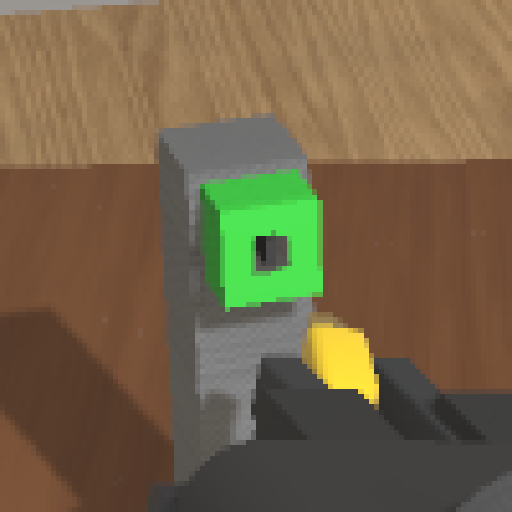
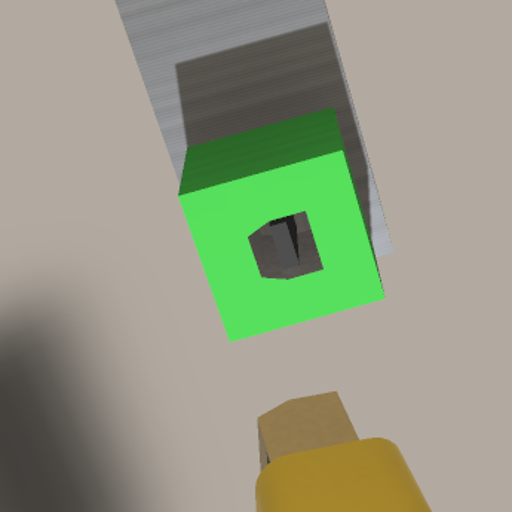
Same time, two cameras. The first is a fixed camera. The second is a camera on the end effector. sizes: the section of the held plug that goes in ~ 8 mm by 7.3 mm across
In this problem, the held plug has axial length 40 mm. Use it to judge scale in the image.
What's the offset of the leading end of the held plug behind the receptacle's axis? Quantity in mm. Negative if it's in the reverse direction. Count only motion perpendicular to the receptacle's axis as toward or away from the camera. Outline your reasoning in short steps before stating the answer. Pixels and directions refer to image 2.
Image 2: tip at (298, 435), receptacle at (284, 248)
Image 1: tip at (323, 332), receptacle at (271, 253)
Let g be the gap along the axis, d the offset away from image 2's camera, and s the offset to the right in image 2
s ≈ 0.4 mm
In image 2 it looks 16.7 mm out along the axis: 0.46 g + 0.89 d = 16.7
In image 1 it looks 18.5 mm out along the axis: 0.48 g - 0.64 d - 0.61 s = 18.5
Solving: g = 37.9 mm, d = -0.8 mm
Answer: -0.8
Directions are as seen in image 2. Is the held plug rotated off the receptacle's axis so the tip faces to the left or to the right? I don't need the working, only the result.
left
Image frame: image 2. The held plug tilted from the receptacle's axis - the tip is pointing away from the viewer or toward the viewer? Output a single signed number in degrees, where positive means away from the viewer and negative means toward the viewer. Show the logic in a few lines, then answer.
If it were straight, the held plug would be seen about 38° from end-on
It's seen about 36° from end-on
Its back end leans 38 - 36 = 2° toward the viewer, so its tip points away from the viewer
Answer: 2
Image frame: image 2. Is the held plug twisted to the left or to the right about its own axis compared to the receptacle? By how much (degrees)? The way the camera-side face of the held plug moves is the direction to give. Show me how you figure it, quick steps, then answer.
Across its tip, its midline runs from (258, 443) to (337, 428)
Matched to the receptacle, that would run from (260, 451) to (336, 420)
So it's rolled about 13° to the right
Answer: 13 deg right
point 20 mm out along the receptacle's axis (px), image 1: (299, 291)
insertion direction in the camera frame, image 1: [-0.28, -0.32, 0.91]
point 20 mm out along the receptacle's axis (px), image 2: (288, 336)
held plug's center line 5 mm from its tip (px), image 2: (310, 469)
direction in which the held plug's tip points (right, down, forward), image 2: [-0.27, -0.24, 0.93]
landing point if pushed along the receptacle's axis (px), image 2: (287, 241)
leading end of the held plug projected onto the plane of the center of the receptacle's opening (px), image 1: (268, 258)
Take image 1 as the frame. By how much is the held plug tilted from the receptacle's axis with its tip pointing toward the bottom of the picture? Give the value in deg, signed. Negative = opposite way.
-1
